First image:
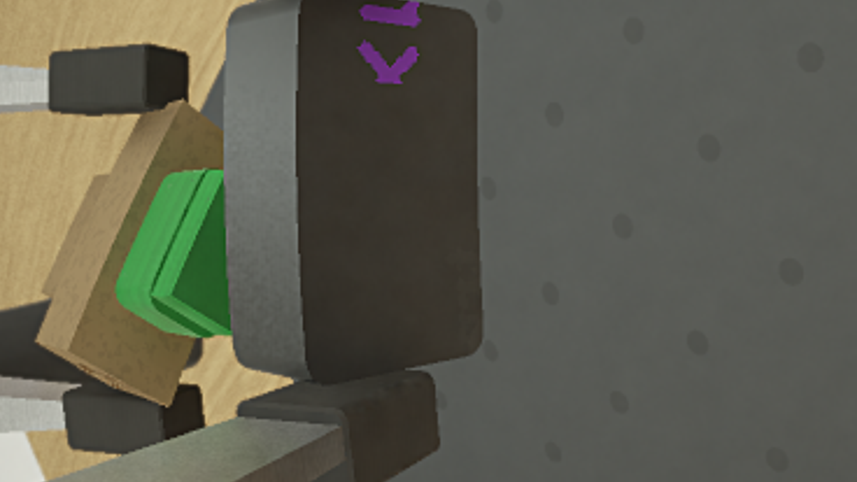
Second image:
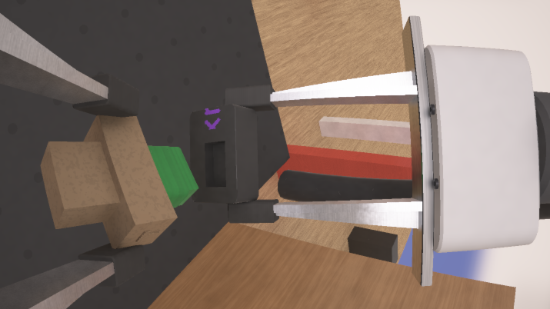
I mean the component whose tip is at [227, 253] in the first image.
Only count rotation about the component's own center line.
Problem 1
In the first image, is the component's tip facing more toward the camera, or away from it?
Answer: Toward
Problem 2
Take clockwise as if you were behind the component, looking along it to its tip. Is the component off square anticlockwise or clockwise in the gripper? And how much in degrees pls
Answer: 32° anticlockwise
